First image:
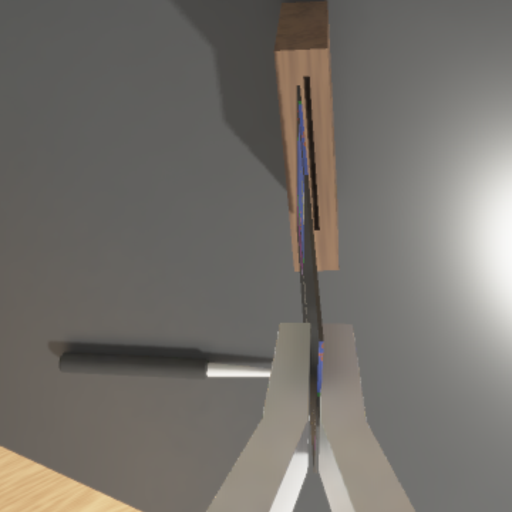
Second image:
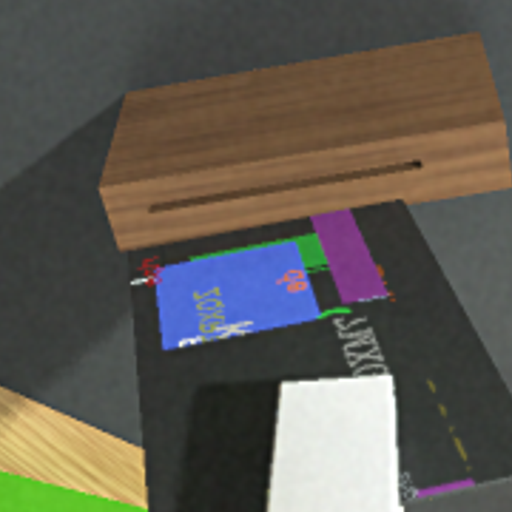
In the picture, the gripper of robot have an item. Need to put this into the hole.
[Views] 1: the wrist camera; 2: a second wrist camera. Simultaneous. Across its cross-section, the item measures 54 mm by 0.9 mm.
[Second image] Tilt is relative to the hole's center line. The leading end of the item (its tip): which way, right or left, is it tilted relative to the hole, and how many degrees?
Left, 9.4°
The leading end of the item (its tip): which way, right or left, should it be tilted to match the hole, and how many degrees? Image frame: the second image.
Right, 9.4°
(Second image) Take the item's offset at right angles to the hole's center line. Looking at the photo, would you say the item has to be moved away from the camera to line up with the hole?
No
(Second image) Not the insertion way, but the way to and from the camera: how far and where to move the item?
4.7 mm closer to the camera
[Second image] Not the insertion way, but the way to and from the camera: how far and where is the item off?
4.7 mm too far from the camera
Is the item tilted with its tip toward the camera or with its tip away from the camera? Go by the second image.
It's tilted 6.7° with its tip away from the camera.
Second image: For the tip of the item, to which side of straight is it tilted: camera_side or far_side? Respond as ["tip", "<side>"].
["tip", "far_side"]
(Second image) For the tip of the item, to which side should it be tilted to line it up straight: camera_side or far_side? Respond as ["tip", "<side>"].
["tip", "camera_side"]
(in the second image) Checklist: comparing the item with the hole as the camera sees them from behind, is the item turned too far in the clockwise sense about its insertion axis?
Yes
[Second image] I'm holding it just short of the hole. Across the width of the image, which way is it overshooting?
To the left.
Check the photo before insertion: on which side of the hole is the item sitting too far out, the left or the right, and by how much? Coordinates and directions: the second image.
The left, 2.8 mm
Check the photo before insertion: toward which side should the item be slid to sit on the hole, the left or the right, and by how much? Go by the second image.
The right, 2.8 mm
